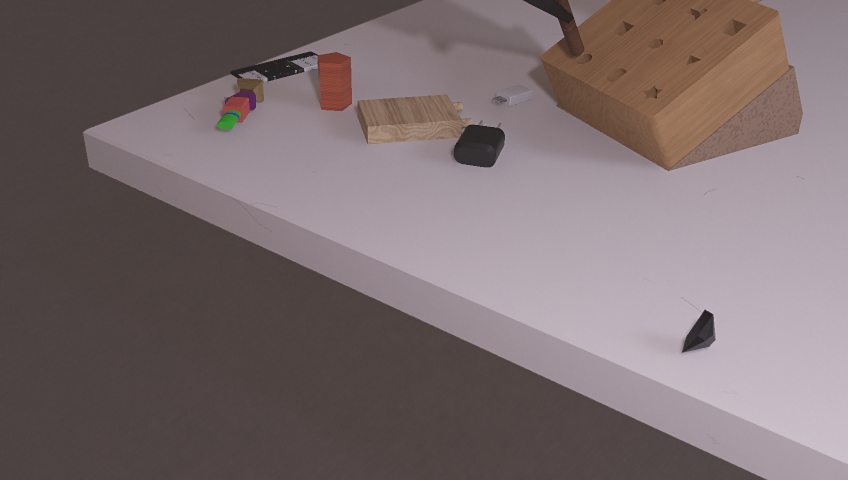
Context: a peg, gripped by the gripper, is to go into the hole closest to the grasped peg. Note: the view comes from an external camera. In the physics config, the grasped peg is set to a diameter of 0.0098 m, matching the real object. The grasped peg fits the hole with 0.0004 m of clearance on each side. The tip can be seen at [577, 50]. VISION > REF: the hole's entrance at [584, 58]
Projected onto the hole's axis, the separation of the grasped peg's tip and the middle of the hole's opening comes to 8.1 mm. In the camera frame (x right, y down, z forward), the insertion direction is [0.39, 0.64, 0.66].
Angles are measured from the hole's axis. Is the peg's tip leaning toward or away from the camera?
It's leaning away from the camera.
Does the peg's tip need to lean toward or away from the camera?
It needs to lean toward the camera.
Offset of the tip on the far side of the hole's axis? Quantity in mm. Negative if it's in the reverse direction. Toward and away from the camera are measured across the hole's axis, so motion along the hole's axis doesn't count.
-0.2
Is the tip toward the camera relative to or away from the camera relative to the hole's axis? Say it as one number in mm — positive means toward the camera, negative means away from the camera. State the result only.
0.2
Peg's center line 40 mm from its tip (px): [560, 3]
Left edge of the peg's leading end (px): [570, 53]
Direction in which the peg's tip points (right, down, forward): [0.37, 0.61, 0.70]
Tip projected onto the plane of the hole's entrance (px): [580, 60]
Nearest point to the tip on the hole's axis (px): [580, 49]
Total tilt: 3°
